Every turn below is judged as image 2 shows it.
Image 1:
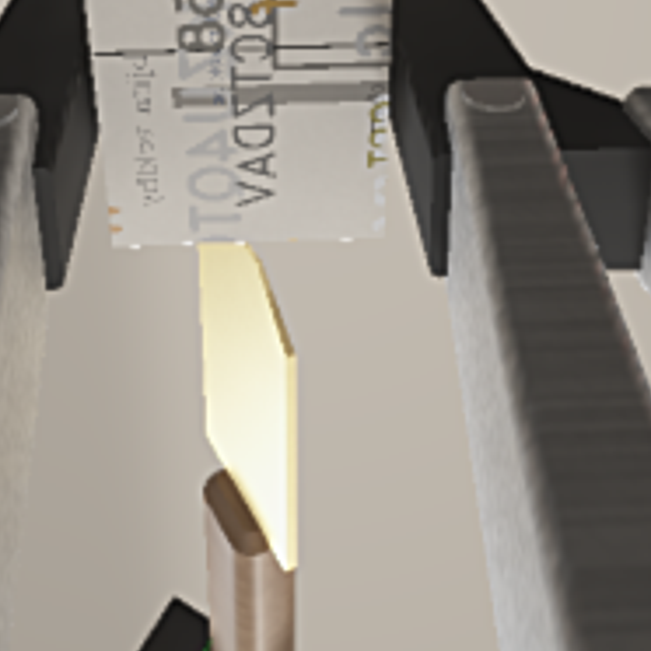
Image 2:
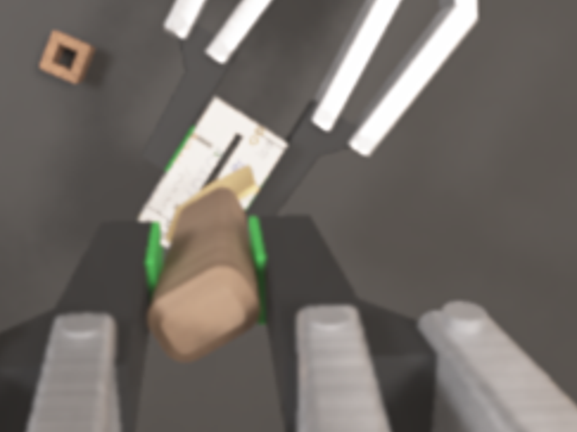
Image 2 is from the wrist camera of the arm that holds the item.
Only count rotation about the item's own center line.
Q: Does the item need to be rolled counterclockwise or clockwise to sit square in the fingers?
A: clockwise
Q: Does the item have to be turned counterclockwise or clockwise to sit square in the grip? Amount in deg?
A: clockwise, 29 degrees
